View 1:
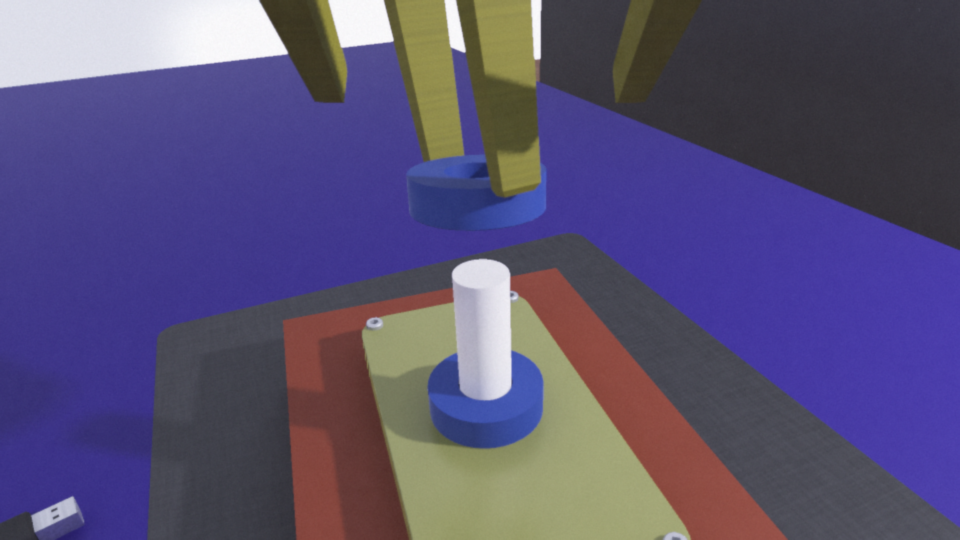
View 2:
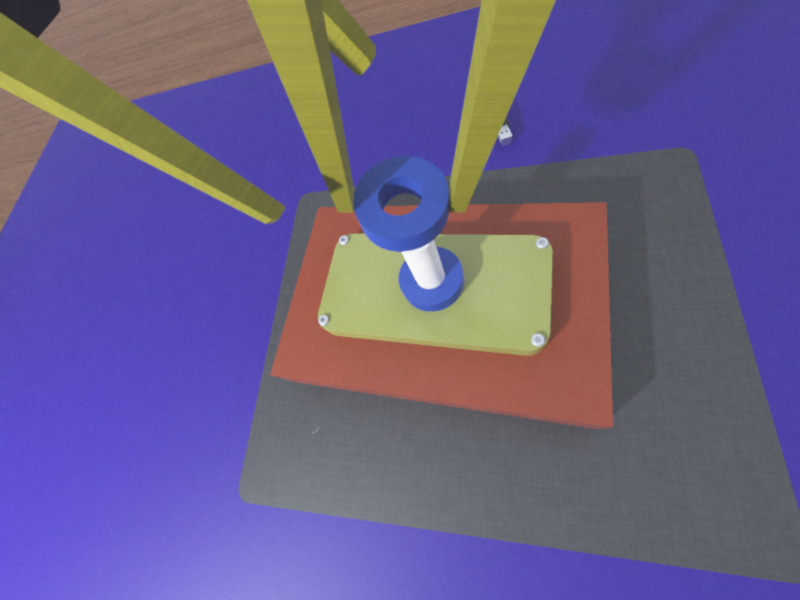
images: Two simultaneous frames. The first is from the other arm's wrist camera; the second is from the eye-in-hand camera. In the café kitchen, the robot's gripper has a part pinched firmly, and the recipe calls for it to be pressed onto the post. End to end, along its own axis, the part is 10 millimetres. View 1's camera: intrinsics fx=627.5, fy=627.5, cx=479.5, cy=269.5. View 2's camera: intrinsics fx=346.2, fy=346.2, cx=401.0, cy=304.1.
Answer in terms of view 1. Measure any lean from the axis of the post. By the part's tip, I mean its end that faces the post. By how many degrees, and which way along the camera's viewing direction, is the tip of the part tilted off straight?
7.1° toward the camera
